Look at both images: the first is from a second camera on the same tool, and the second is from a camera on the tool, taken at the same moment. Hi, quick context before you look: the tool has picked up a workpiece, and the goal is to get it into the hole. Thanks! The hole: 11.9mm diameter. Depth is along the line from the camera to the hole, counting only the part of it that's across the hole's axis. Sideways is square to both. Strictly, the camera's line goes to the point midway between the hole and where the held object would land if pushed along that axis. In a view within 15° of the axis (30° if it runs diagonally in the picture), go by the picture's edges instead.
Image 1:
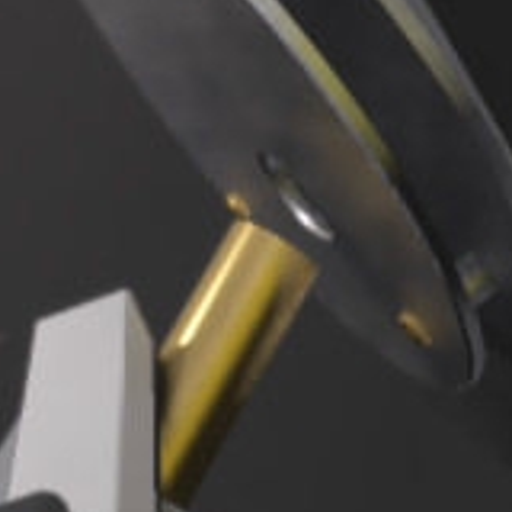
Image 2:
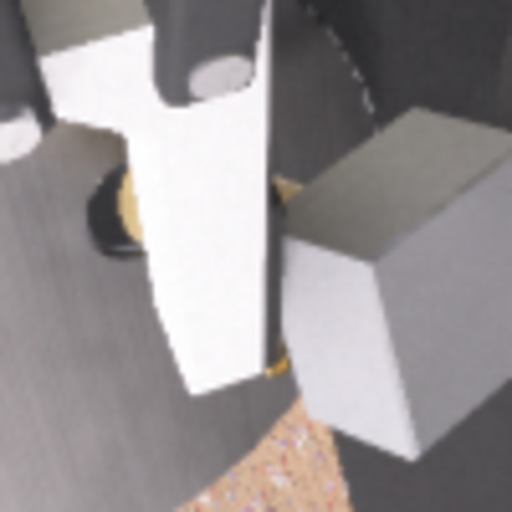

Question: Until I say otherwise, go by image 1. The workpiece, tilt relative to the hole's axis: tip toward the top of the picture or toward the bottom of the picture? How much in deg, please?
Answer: 20 deg up

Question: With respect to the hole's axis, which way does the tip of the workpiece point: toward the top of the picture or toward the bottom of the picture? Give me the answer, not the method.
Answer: Up

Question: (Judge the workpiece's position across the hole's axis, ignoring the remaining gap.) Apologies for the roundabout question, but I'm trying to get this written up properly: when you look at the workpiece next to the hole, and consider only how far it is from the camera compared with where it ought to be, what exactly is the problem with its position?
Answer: It's too close to the camera

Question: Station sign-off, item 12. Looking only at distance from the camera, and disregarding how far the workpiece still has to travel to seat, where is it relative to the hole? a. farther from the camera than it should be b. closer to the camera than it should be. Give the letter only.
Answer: b
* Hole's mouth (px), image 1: [293, 194]
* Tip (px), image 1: [276, 246]
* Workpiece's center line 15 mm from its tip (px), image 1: [208, 366]
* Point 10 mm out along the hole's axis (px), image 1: [227, 249]
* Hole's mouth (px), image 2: [139, 207]
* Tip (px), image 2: [159, 194]
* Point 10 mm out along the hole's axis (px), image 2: [181, 257]
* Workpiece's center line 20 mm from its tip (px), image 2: [292, 239]
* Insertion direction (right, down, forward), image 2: [-0.50, -0.58, 0.64]
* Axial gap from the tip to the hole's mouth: 0.006 m
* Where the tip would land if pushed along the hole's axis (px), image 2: [133, 164]
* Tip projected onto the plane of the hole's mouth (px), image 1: [317, 211]

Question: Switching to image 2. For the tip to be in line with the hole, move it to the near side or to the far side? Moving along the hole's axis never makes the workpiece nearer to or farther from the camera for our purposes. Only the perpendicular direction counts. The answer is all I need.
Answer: Far side

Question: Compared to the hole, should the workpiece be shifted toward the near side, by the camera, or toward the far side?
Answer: Toward the far side, 5 mm.
